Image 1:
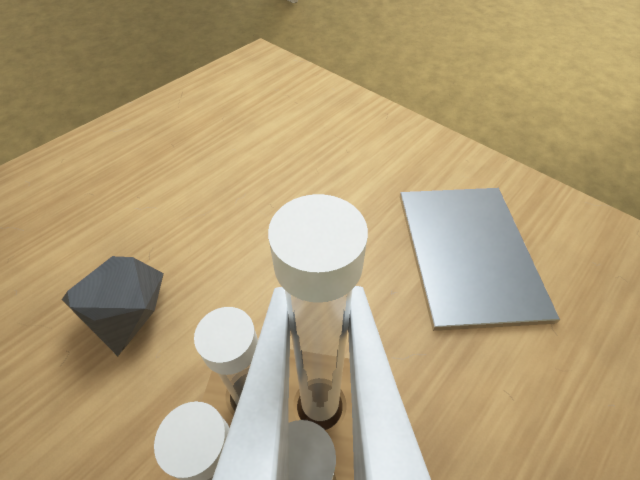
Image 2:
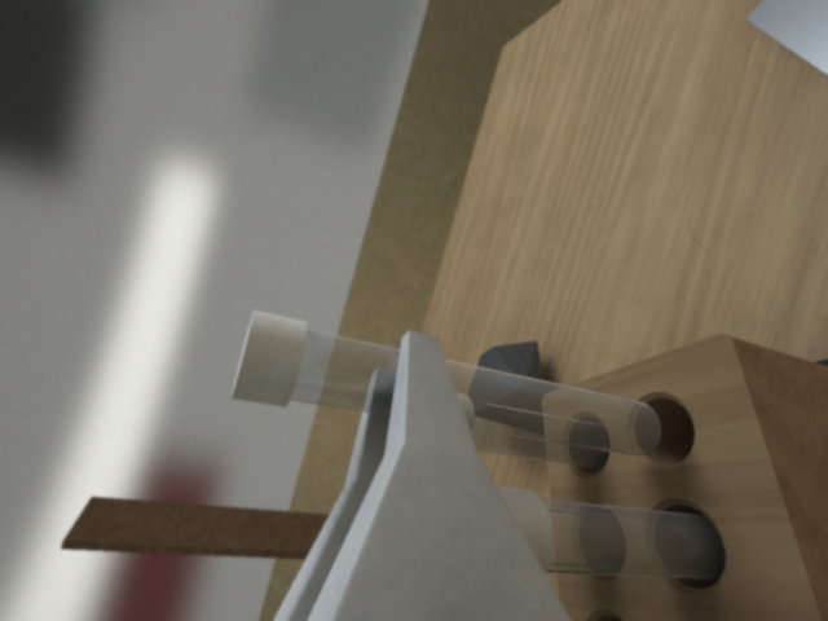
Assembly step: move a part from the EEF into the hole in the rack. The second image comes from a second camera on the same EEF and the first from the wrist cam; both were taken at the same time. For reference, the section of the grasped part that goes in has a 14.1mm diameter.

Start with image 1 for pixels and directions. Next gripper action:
It's lined up and straight, so push it straight in.
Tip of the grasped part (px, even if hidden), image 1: (320, 401)
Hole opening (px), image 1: (319, 405)
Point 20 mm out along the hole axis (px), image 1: (319, 389)
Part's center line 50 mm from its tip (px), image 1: (319, 350)
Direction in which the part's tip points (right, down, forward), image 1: [0.00, 0.61, 0.79]
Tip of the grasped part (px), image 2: (639, 428)
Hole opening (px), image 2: (658, 430)
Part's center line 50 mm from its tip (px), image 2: (480, 398)
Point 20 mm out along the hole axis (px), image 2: (603, 419)
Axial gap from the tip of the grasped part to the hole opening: 8 mm
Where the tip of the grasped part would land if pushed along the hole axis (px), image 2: (660, 432)
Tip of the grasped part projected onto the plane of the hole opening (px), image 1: (320, 407)
